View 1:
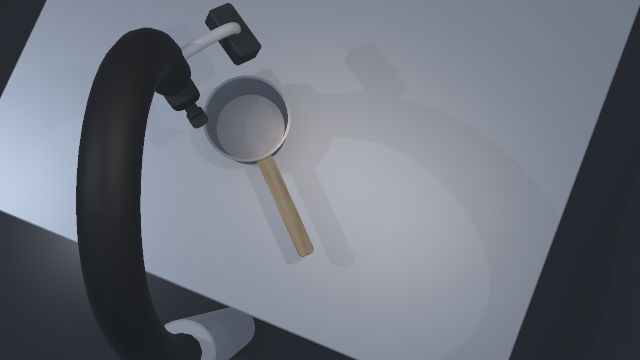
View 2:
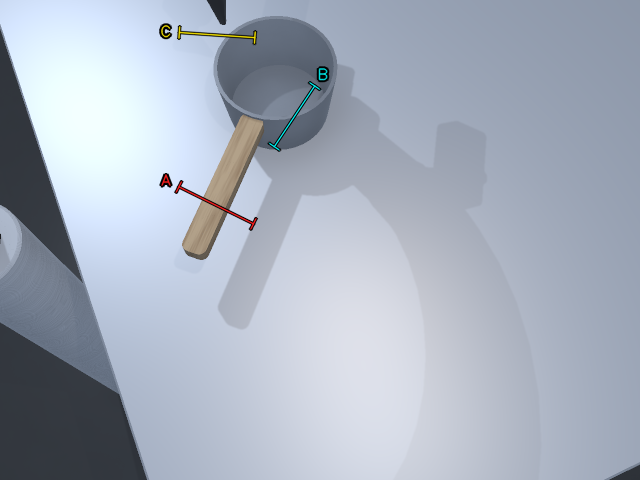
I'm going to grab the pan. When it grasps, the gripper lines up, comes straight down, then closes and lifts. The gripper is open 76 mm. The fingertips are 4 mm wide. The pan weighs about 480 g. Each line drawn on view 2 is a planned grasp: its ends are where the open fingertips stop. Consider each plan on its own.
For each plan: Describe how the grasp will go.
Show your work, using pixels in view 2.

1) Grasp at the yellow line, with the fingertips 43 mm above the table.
Open fingertips: (179, 32) and (254, 37)
Way in: a finger hits the pan at (254, 22).
Answer: A finger hits the pan on the way in.

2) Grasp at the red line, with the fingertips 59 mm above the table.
Open fingertips: (178, 186) and (253, 223)
Way in: clear.
The fingers overlap it by 6 mm from their tips.
Width at the pads: 22 mm
Once gripped, the pads press on it about 10° from head-on.
Weight: about 480 g
Center of mass: (273, 98), 138 mm horizontally from the middle of where it's gripped
That's more twist than the pads can resist.
Answer: It swings in the fingers, since they grip too far from its center of mass.
